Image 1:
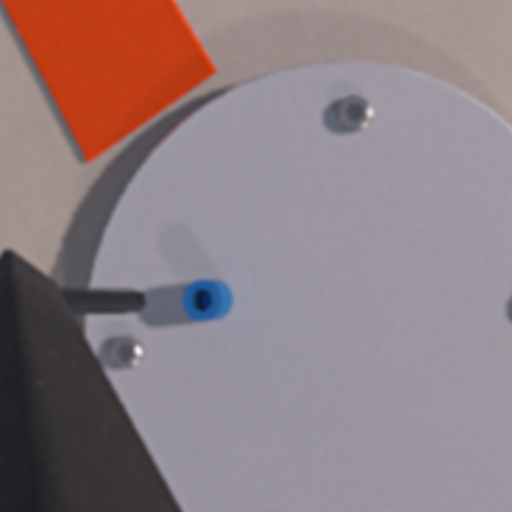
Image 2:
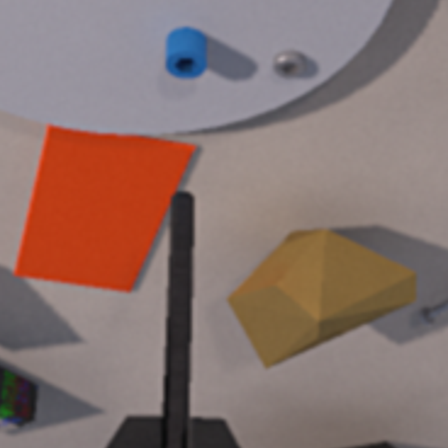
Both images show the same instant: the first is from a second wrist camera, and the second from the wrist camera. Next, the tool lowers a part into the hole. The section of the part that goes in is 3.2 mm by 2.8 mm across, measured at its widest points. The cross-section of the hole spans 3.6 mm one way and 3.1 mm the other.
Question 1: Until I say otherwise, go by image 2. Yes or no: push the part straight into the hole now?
Yes. It's lined up and straight, so guide it straight in.
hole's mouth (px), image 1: [201, 300]
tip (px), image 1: [136, 301]
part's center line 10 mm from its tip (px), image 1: [101, 301]
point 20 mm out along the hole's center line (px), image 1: [145, 300]
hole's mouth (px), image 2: [186, 65]
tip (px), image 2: [182, 196]
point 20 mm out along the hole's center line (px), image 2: [183, 176]
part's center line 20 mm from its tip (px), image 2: [178, 331]
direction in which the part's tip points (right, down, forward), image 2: [0.07, -0.87, 0.50]
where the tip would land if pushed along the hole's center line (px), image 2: [186, 65]
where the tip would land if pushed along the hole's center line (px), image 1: [202, 300]

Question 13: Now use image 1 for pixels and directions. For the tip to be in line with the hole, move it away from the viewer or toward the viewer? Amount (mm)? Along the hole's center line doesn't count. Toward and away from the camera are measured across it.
0 mm

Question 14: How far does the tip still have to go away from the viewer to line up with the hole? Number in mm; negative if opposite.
0
